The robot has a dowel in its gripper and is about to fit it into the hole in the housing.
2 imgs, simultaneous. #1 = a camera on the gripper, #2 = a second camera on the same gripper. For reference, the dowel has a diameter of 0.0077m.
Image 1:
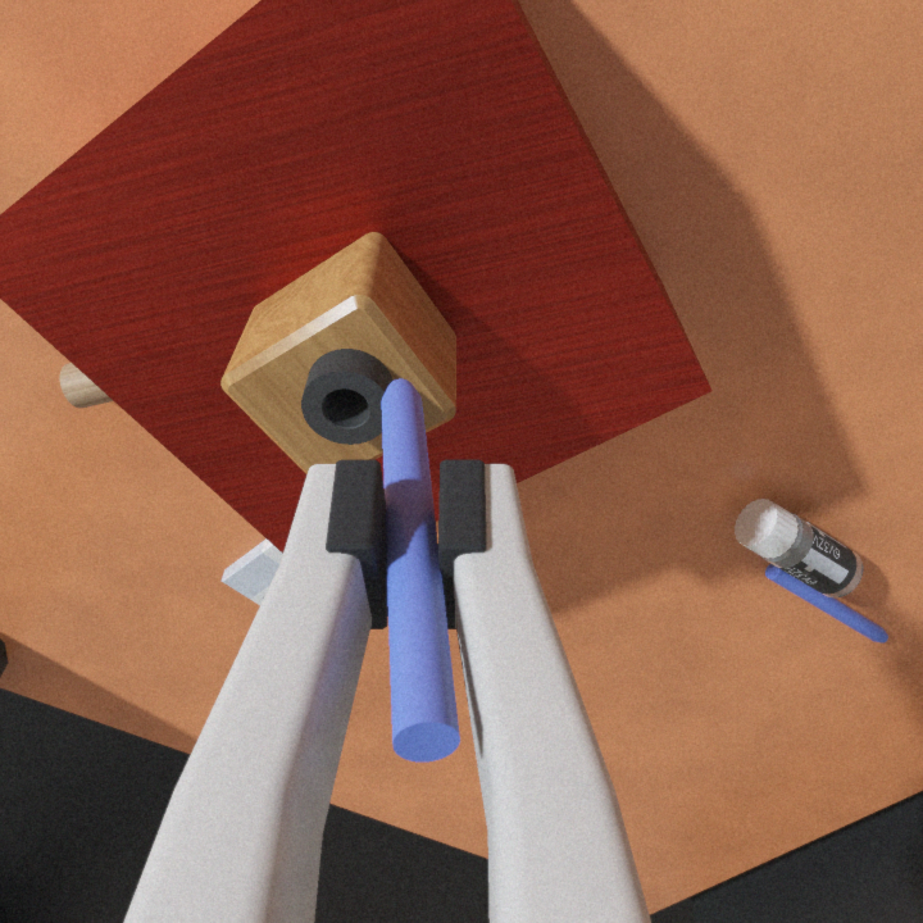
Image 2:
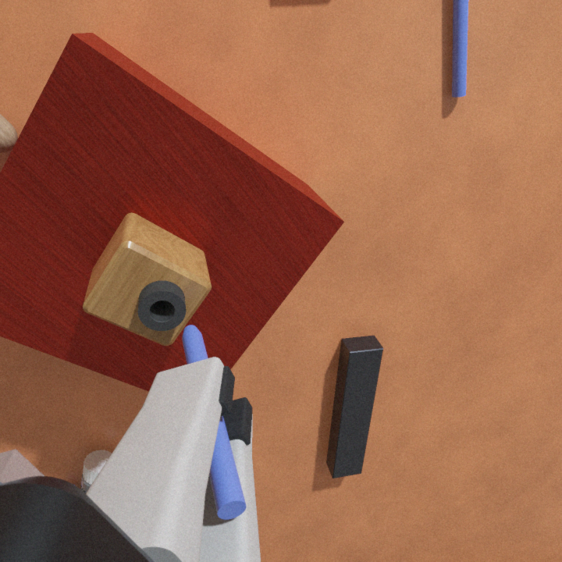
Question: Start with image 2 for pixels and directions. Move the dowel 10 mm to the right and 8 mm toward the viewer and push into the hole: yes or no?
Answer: No. That move goes the wrong way. Tilt the dowel's tail end 4° to the left and 4° toward the viewer, pivoting on its leading end. Move the dowel 10 mm to the left and 8 mm toward the viewer. Then slide it straight in.
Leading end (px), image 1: [400, 390]
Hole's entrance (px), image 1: [346, 409]
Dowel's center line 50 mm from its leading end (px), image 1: [414, 573]
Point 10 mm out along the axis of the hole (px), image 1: [339, 439]
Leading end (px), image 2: [190, 330]
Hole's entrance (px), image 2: [162, 311]
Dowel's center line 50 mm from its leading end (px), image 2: [213, 429]
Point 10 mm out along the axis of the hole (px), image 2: [162, 325]
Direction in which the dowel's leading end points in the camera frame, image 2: [-0.30, -0.52, 0.80]
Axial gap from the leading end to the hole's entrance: 2 mm
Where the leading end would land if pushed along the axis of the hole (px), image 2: [190, 326]
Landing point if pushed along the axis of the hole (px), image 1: [401, 383]
